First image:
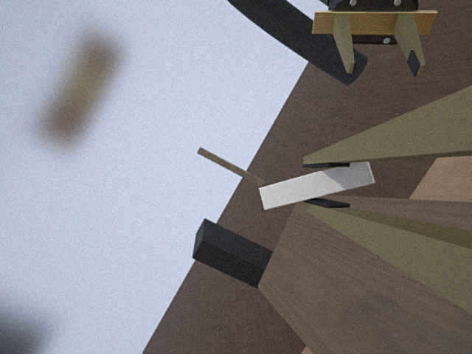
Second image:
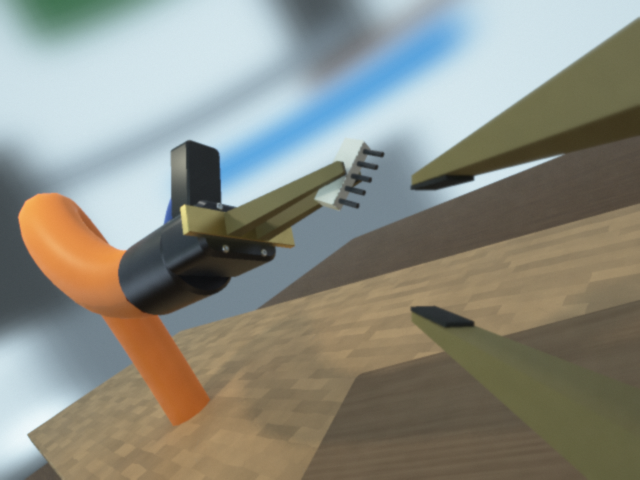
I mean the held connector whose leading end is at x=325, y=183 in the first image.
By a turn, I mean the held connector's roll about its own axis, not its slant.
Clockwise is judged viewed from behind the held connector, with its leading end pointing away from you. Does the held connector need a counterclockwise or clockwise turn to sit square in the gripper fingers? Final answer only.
clockwise
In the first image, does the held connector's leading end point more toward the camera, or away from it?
away
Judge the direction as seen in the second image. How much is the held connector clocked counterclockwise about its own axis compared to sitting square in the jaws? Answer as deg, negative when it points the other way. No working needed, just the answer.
-16
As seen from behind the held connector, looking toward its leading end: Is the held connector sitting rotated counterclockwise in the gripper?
yes
